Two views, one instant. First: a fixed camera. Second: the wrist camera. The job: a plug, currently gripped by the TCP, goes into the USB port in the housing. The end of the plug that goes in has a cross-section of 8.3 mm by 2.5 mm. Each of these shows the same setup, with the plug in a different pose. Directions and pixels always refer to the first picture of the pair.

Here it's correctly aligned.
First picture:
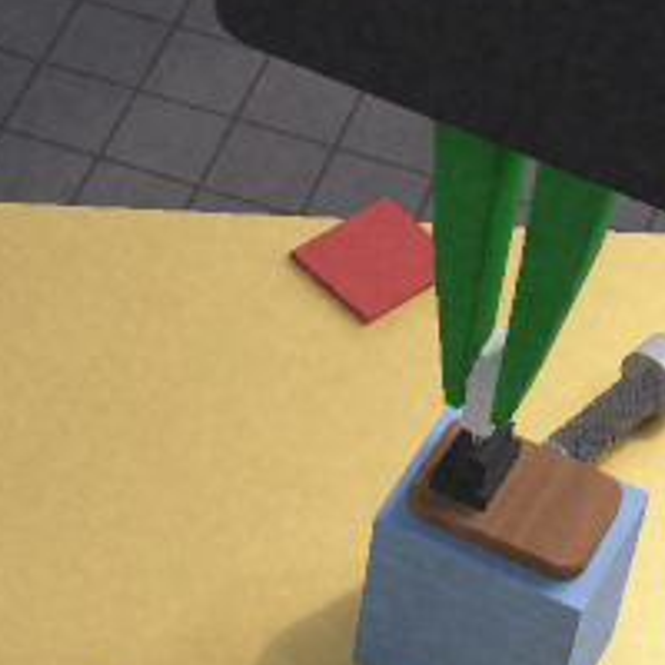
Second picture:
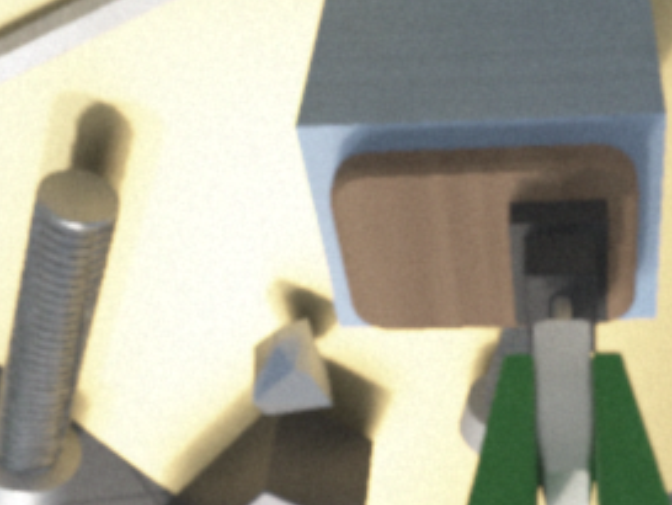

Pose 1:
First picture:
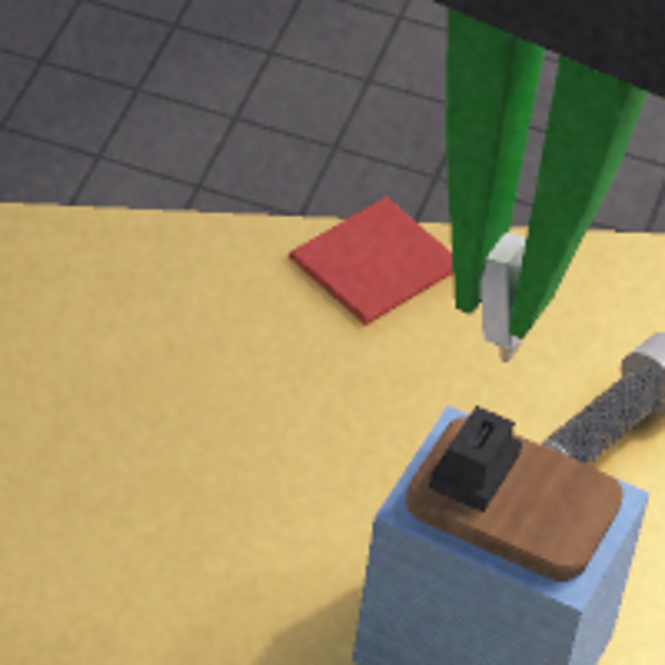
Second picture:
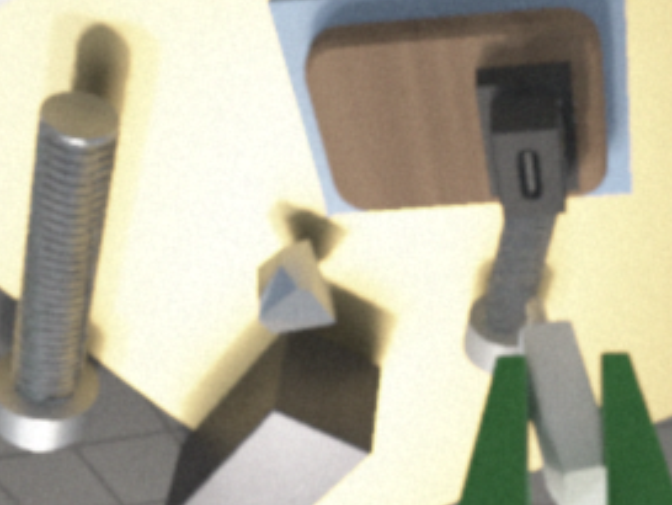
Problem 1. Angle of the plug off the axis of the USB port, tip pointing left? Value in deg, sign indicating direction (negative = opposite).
-10
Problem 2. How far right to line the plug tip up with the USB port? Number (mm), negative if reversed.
-3.0
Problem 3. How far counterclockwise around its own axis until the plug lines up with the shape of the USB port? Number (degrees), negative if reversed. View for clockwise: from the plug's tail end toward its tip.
3
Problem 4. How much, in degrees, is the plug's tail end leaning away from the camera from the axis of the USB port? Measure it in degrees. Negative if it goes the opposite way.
4
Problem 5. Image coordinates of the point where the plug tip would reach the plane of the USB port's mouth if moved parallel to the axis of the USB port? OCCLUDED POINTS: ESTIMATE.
[500, 405]
